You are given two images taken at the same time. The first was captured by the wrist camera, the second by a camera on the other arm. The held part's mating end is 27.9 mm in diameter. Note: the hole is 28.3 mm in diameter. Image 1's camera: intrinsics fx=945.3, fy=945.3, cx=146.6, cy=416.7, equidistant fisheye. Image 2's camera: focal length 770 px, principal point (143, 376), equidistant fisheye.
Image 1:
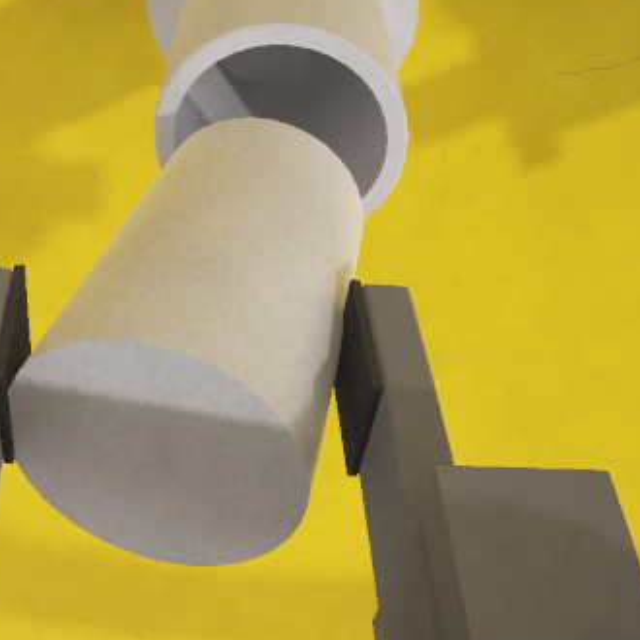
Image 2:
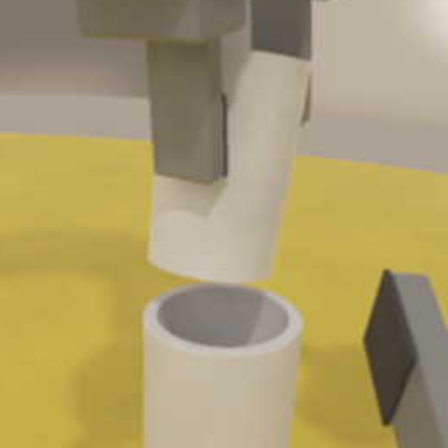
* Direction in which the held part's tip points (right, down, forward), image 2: [-0.11, 0.92, 0.38]
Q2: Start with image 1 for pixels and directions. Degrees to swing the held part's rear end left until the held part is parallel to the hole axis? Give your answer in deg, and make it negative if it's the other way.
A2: -11
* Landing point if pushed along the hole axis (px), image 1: (263, 170)
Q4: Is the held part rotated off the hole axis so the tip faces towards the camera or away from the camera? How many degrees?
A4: Away, 1°
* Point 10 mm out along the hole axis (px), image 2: (225, 271)
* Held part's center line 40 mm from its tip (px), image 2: (234, 74)
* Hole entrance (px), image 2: (223, 315)
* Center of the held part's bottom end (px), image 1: (261, 210)
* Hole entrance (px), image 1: (280, 142)
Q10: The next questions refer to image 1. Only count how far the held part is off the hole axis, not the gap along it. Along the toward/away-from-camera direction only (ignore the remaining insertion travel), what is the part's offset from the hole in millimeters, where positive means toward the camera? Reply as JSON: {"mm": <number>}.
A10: {"mm": -4.5}
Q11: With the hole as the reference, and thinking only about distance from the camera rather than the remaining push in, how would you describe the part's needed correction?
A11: Closer to the camera
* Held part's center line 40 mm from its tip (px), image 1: (166, 429)
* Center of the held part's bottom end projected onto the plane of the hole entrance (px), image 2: (208, 306)
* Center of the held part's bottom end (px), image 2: (209, 264)
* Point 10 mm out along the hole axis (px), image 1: (279, 181)
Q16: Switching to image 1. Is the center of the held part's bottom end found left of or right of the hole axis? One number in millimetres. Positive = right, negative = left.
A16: -2.1
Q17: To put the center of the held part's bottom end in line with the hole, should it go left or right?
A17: Right
